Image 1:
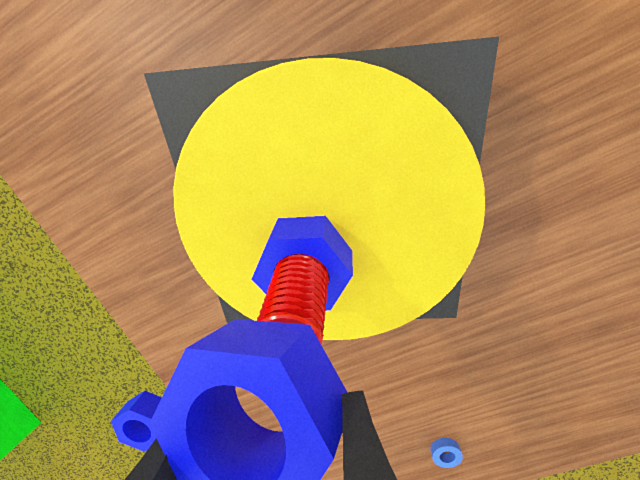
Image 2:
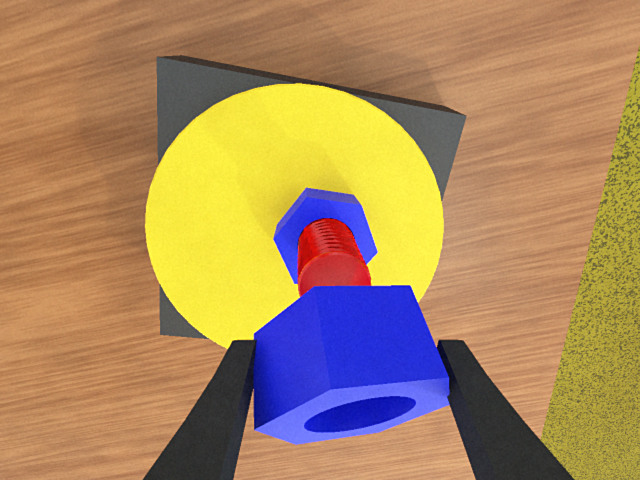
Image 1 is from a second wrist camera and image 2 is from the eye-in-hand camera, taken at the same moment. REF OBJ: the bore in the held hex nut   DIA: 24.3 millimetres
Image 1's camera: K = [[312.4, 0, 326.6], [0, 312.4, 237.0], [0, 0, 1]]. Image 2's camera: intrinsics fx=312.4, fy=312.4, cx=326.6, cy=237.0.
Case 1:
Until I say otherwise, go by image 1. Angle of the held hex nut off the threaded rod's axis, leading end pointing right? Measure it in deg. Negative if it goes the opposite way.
17
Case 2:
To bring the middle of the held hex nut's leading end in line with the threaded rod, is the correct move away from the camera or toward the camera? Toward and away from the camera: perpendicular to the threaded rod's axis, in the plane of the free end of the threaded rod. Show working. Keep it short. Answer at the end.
Image 1: leading end at (273, 389), threaded rod at (287, 342)
Image 2: leading end at (341, 328), threaded rod at (335, 287)
Let g be the gap along the axis, d the offset away from image 1's camera, and s the offset to the right in image 1
s ≈ -0.9 mm
In image 1 it looks 12.7 mm out along the axis: 0.76 g + 0.65 d = 12.7
In image 2 it looks 10.6 mm out along the axis: 0.49 g - 0.69 d - 0.53 s = 10.6
Solving: g = 18.2 mm, d = -1.7 mm
So: away
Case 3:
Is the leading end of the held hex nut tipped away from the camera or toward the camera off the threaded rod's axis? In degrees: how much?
away, 22°
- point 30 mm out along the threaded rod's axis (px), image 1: (266, 437)
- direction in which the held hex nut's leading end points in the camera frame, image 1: [0.26, -0.07, 0.96]
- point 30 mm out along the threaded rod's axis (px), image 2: (348, 353)
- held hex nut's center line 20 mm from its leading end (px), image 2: (360, 414)
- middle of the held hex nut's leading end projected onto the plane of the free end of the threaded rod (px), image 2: (334, 292)
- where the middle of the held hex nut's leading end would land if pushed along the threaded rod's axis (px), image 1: (285, 338)
